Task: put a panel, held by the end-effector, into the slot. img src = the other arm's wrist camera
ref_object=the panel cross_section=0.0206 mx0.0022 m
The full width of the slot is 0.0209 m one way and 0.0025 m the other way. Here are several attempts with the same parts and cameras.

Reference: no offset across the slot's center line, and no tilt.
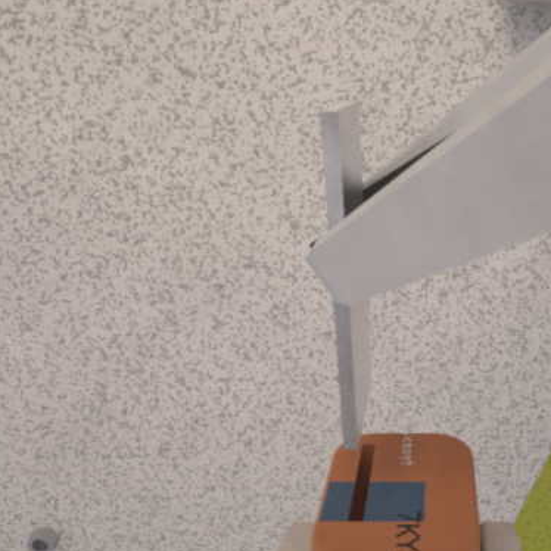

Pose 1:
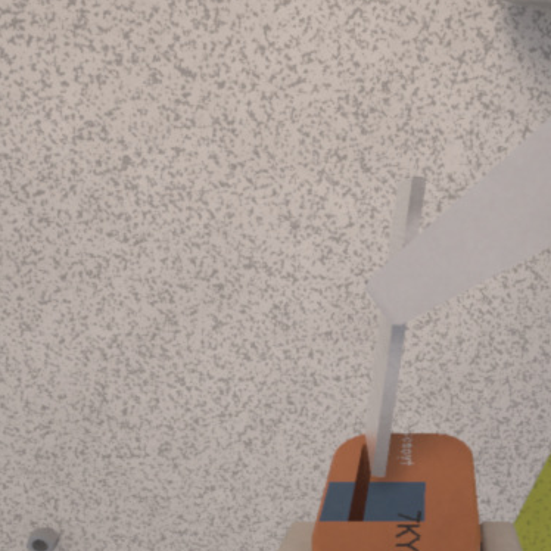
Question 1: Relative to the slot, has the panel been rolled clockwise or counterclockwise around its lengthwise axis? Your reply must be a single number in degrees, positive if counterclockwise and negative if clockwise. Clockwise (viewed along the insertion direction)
+9
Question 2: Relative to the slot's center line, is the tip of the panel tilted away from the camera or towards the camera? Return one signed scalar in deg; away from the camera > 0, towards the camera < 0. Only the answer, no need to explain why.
-13

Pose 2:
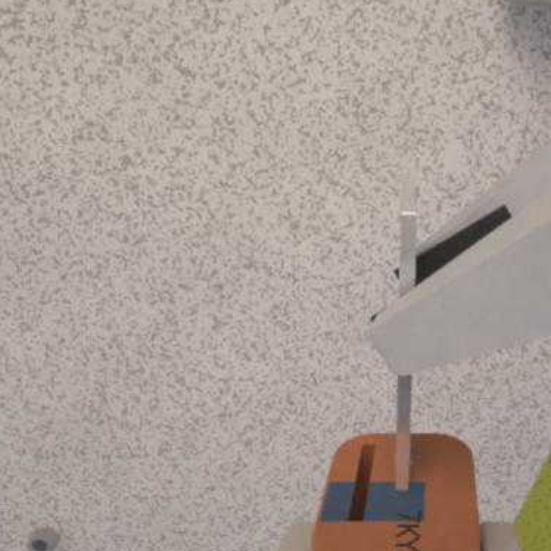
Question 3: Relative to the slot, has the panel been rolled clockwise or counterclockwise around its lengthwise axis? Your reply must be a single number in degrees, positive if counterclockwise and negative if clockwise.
+3
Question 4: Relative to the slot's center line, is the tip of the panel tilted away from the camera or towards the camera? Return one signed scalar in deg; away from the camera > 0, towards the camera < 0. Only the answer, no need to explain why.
+4
